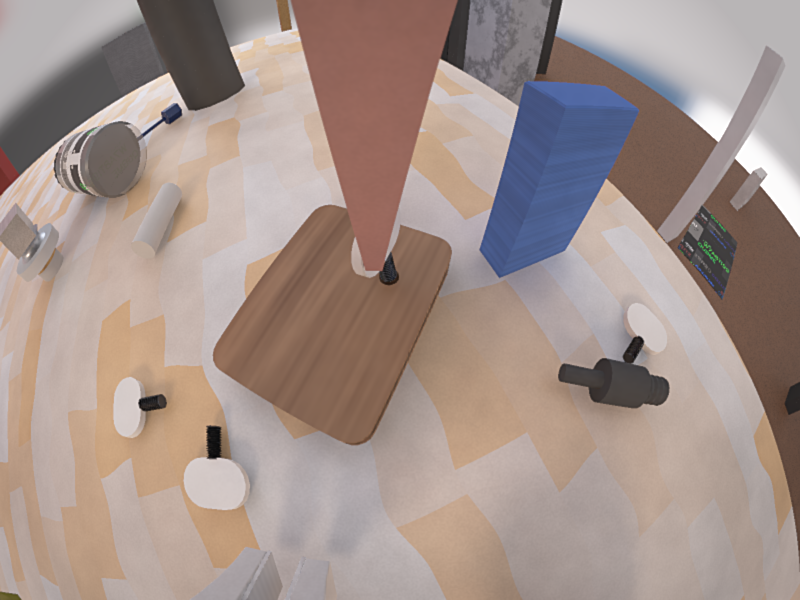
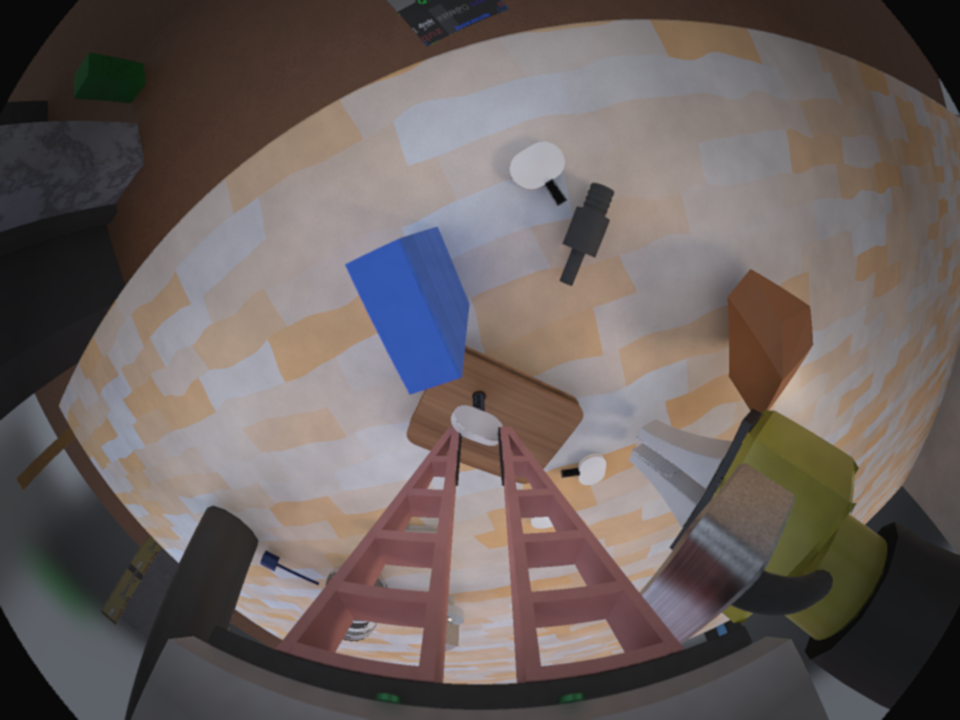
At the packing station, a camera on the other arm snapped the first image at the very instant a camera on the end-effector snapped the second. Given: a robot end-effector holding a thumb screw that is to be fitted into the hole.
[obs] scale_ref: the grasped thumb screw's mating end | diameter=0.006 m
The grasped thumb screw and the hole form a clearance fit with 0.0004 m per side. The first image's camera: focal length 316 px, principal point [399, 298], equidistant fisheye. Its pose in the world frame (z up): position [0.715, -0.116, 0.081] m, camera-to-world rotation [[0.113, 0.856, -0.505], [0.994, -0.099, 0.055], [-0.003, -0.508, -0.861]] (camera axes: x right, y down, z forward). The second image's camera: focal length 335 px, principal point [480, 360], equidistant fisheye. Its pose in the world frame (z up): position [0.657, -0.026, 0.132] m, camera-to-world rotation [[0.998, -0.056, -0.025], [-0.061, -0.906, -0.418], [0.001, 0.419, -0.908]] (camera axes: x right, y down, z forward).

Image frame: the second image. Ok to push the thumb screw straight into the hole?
No. Tilt the thumb screw's tail end 7 degrees toward the viewer, pivoting on its leading end. Then push it straight in.
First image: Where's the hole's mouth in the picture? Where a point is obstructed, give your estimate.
[389, 276]
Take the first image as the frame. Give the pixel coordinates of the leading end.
[388, 275]
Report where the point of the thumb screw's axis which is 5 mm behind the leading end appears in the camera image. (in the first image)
[386, 267]
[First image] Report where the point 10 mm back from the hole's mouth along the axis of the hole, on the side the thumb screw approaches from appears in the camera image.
[388, 259]
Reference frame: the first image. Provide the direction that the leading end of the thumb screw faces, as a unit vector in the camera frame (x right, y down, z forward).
[0.13, 0.50, 0.86]
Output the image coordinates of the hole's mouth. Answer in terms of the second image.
[479, 396]
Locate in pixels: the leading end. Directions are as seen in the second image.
[478, 397]
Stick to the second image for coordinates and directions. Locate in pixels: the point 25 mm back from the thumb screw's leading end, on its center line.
[478, 432]
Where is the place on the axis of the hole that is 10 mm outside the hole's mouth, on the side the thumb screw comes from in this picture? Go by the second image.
[479, 407]
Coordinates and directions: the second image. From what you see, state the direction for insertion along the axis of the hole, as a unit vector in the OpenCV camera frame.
[0.00, -0.42, 0.91]
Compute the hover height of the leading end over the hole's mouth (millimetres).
0 mm
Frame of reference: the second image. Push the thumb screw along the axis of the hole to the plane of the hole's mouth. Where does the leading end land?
[478, 396]
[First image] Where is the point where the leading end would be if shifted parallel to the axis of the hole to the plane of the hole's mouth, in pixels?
[388, 276]
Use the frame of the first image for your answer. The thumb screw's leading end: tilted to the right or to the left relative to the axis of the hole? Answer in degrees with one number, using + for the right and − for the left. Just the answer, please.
7
